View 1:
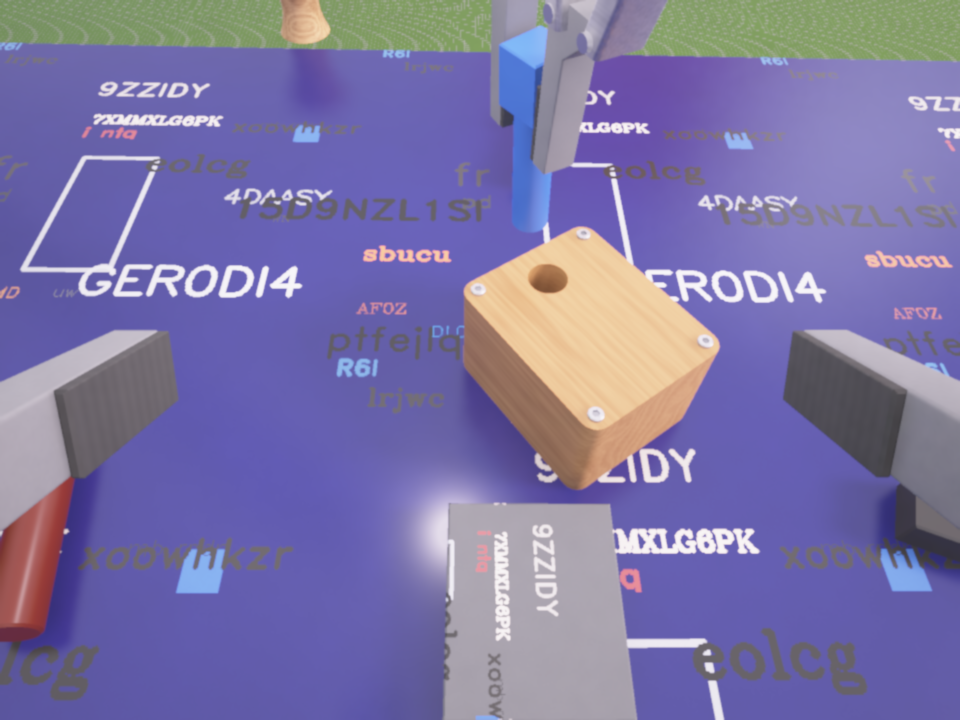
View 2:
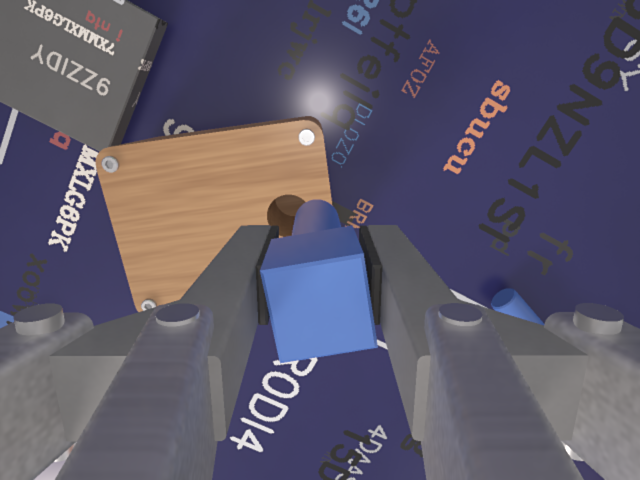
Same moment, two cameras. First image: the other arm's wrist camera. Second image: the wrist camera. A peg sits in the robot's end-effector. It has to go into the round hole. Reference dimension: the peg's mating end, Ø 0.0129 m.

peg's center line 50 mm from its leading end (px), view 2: [319, 276]
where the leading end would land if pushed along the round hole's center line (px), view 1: [524, 265]
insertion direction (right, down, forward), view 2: [0.00, -0.30, 0.96]
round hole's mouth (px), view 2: [289, 216]
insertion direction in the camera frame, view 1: [-0.03, 0.59, 0.81]
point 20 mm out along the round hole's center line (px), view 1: [553, 240]
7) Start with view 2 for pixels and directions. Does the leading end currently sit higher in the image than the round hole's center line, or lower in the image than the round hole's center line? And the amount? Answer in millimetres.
higher, 4.6 mm
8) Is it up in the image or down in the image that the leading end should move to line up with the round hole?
down
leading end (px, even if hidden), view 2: [316, 220]
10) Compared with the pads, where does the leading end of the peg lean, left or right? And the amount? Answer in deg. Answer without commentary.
left, 1 degree
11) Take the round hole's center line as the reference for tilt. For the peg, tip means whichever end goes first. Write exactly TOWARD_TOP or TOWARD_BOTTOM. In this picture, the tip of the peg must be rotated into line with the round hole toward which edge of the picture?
TOWARD_TOP
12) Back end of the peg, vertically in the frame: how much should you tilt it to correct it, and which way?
3°, down
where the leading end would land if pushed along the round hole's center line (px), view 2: [317, 203]
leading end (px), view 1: [529, 221]
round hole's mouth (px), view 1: [547, 278]
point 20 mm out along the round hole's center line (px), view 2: [284, 232]
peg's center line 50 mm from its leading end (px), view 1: [535, 97]
